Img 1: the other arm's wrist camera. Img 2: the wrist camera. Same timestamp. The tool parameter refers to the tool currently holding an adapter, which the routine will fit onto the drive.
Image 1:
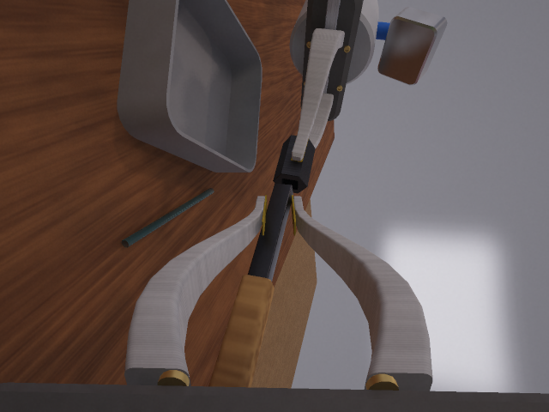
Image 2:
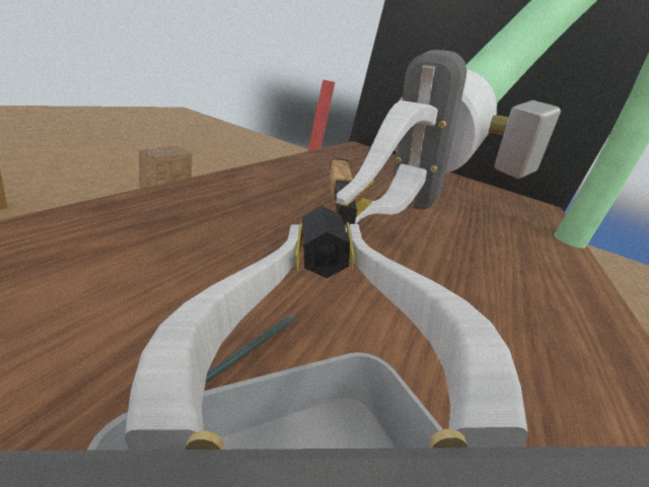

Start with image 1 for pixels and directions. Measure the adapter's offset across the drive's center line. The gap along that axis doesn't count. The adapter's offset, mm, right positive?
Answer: 2.4 mm

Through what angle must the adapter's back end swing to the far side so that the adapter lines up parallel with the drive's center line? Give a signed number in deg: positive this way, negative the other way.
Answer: 4.0

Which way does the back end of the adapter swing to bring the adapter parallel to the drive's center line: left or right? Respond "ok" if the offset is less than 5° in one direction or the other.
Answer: ok

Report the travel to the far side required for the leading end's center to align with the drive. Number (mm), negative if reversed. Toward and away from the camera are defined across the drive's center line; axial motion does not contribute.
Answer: -12.9

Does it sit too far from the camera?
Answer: Yes.

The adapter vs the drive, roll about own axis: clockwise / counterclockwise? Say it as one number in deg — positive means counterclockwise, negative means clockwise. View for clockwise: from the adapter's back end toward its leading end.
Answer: 7.5

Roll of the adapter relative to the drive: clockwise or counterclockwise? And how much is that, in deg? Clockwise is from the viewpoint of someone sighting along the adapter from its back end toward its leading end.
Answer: Counterclockwise, 7.5°
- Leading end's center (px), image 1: (289, 184)
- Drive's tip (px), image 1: (284, 189)
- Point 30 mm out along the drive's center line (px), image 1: (294, 150)
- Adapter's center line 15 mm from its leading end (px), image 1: (294, 164)
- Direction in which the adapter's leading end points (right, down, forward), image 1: [-0.22, 0.85, -0.47]
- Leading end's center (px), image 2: (321, 226)
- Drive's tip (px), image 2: (347, 216)
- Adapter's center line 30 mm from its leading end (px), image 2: (326, 255)
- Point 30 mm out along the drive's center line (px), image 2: (351, 241)
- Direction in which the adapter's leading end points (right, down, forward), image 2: [-0.07, -0.44, 0.90]
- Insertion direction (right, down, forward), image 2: [0.00, -0.43, 0.90]
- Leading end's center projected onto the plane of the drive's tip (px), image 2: (321, 215)
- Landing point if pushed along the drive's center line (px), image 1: (284, 203)
